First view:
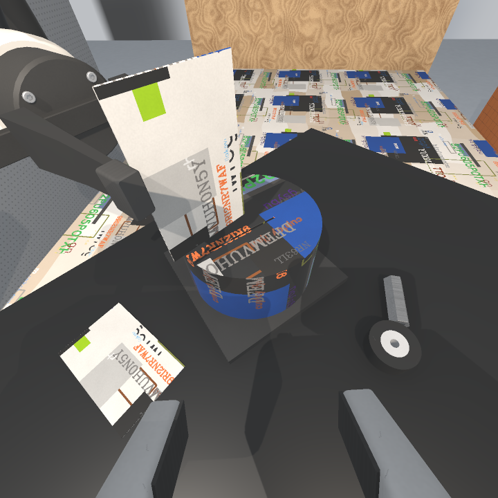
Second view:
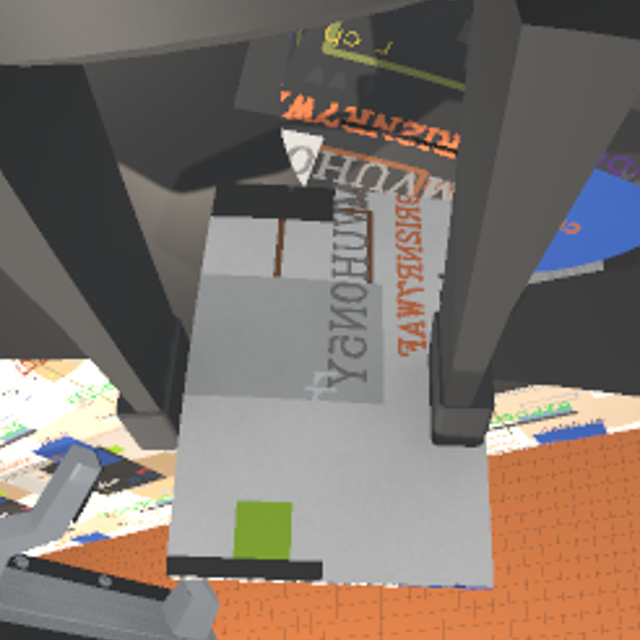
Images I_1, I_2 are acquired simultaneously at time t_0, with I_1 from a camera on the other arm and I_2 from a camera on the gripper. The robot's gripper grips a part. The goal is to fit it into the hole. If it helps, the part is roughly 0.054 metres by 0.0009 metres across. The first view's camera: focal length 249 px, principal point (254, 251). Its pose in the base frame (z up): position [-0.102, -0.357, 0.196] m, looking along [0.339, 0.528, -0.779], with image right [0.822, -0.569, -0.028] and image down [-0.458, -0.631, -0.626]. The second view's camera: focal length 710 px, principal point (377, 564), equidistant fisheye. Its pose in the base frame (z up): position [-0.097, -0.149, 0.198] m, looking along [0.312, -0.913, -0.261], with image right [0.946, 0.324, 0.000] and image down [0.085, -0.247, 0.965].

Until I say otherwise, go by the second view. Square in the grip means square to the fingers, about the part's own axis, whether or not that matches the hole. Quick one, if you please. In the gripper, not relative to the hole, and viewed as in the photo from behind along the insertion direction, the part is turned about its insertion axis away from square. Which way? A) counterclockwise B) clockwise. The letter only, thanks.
B

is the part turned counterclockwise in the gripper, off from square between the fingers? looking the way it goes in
no

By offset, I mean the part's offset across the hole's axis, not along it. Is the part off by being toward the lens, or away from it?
Toward the lens, 4 mm.

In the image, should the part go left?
No

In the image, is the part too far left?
Yes

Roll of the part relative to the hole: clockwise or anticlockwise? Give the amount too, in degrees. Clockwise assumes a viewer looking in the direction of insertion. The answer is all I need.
Anticlockwise, 10°

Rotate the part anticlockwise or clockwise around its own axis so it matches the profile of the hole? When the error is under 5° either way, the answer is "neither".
Clockwise
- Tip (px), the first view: (211, 235)
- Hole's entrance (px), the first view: (243, 233)
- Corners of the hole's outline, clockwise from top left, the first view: (209, 249), (272, 217), (273, 218), (210, 251)
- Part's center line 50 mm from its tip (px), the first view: (194, 160)
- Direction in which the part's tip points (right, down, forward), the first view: [0.03, 0.63, 0.78]
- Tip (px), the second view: (343, 190)
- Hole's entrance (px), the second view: (452, 151)
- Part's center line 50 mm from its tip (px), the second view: (336, 387)
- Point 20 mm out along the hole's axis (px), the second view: (458, 210)
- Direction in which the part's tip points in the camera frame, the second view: [0.00, -0.97, 0.26]
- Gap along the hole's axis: 17 mm
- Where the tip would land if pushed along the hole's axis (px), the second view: (345, 139)
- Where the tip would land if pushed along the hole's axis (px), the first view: (216, 253)

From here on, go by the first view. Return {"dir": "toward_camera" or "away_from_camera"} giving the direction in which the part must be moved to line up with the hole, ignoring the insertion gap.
{"dir": "away_from_camera"}

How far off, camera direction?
14 mm too close to the camera.
